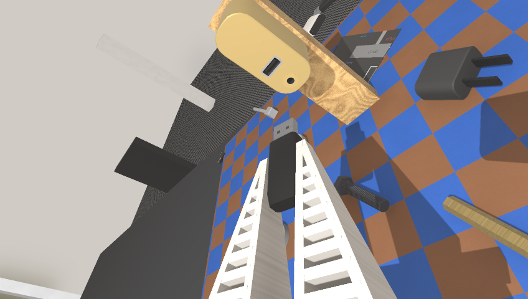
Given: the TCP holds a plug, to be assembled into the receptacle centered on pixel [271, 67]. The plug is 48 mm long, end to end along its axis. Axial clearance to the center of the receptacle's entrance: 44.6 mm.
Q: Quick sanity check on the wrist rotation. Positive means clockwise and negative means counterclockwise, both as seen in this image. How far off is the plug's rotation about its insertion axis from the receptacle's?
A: 15°
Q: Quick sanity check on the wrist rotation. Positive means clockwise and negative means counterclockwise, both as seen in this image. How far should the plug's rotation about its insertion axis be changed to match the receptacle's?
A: -15°
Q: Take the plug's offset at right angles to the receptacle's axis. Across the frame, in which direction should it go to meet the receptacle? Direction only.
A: left
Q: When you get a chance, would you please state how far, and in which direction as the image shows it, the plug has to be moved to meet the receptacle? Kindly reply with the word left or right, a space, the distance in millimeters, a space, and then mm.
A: left 6.4 mm
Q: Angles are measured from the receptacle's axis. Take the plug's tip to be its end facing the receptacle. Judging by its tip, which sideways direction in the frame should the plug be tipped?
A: Left
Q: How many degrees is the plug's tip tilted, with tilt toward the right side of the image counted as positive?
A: 2°
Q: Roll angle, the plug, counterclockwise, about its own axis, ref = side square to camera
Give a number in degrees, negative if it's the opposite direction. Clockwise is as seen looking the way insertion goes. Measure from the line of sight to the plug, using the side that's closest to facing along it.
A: 35
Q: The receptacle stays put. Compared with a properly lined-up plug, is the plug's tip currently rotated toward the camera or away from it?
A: The tip is rotated 3° toward the camera.
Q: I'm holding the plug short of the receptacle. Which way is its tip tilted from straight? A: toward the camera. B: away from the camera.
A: A
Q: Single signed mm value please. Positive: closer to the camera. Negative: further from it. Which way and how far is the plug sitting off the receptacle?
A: -9.0
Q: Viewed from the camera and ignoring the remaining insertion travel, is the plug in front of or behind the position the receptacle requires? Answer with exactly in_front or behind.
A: behind
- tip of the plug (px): (285, 124)
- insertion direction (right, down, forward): [0.00, -0.70, 0.71]
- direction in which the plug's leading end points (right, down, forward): [0.04, -0.74, 0.67]
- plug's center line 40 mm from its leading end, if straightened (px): (289, 184)
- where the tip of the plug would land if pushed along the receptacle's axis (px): (282, 79)
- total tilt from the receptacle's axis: 4 deg
